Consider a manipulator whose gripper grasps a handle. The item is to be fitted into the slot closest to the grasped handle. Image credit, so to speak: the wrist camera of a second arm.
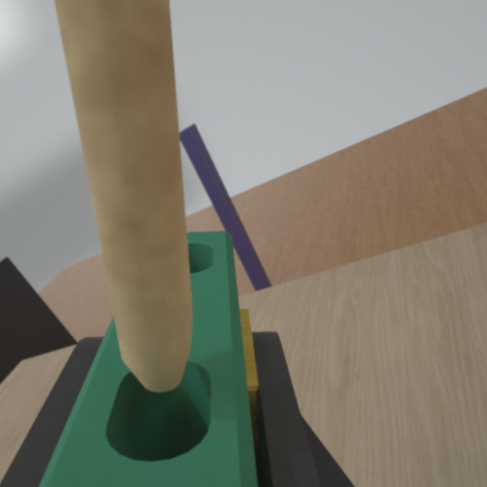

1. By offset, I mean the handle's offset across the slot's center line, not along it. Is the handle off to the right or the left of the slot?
It's off to the right.
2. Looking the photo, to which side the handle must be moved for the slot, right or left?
Left
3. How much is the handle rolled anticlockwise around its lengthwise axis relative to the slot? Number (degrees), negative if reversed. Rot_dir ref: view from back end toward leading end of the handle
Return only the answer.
0
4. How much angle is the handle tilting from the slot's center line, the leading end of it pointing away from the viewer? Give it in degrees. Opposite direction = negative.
0
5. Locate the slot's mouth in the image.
x=162, y=402
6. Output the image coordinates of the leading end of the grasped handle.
x=164, y=369
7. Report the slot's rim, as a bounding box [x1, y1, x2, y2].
[105, 358, 211, 461]
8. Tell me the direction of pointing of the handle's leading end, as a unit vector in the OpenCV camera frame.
[0.03, 0.84, 0.55]
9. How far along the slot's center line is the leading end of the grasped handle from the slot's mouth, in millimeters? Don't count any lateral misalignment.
2.4 mm
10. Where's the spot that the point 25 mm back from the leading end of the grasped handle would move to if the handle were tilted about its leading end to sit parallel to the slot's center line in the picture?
x=125, y=55
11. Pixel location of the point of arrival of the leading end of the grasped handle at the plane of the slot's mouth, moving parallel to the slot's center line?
x=166, y=389
